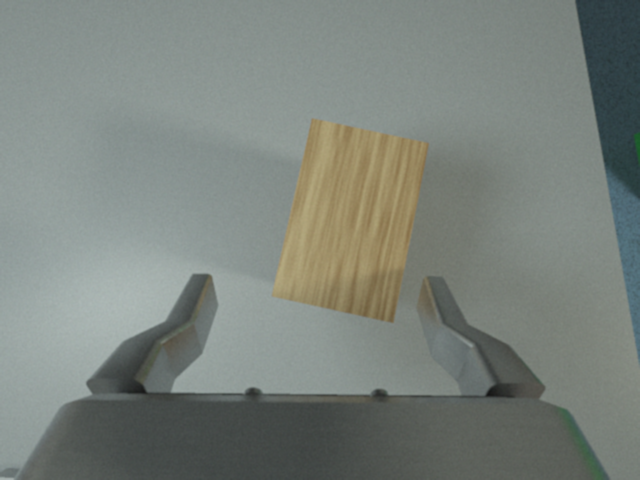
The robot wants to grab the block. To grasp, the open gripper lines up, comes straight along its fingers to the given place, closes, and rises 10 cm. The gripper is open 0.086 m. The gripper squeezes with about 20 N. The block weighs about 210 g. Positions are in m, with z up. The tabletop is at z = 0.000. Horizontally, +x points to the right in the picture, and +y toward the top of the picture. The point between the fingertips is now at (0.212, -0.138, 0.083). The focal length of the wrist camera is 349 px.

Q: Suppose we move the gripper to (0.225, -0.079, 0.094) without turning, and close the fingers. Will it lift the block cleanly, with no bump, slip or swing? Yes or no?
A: No

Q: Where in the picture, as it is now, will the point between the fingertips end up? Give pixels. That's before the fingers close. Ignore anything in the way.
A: (349, 146)

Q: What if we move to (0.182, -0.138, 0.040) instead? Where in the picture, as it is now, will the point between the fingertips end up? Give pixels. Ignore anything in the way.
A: (262, 287)

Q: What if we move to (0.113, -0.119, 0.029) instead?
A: (146, 252)

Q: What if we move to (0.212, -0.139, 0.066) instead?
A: (317, 292)

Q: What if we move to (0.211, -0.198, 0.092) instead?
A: (313, 451)

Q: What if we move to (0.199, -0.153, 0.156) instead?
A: (256, 391)

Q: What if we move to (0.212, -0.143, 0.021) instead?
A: (317, 293)

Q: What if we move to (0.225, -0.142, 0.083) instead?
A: (348, 301)

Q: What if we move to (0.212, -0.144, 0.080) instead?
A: (317, 306)
